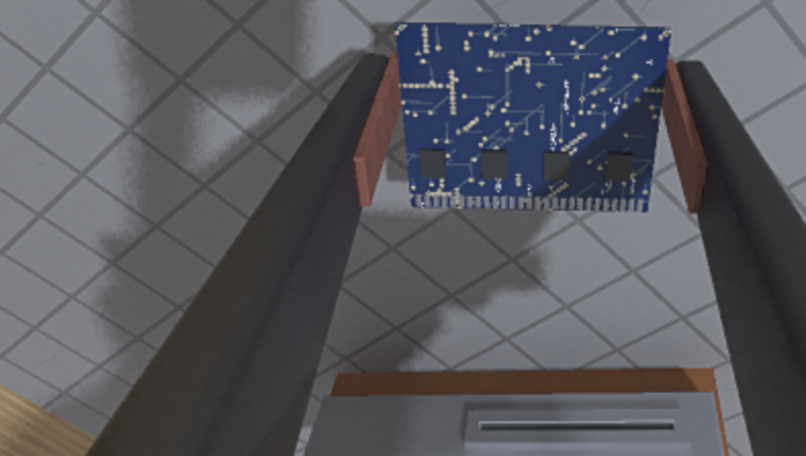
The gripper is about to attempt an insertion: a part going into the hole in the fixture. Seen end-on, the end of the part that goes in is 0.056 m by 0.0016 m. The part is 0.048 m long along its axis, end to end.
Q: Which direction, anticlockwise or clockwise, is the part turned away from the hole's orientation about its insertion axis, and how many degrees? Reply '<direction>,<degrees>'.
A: anticlockwise,2.8

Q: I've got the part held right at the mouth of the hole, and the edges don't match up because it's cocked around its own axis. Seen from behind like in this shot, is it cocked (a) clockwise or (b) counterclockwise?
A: b

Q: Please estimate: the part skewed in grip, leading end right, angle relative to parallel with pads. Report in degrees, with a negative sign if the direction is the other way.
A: 0.0

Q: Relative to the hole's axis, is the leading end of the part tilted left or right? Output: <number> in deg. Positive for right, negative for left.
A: -7.3

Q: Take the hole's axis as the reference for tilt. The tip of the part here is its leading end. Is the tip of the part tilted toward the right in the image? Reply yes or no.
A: no

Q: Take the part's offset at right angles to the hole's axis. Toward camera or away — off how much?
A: 3.4 mm away from the camera.

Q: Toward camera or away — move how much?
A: 3.4 mm toward the camera.

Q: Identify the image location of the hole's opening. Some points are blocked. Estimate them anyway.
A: (575, 425)

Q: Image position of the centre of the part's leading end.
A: (529, 207)

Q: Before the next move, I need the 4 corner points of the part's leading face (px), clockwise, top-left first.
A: (415, 203), (643, 208), (644, 212), (414, 207)

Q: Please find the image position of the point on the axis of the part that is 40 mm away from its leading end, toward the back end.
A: (532, 61)

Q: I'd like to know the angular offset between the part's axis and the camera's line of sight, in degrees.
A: 49.0°

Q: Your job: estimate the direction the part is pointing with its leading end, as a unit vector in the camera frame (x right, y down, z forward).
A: [-0.01, 0.86, 0.51]

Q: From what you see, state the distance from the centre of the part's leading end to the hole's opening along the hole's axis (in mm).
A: 81.8 mm

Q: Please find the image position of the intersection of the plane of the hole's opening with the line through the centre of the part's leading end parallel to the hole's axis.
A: (560, 417)
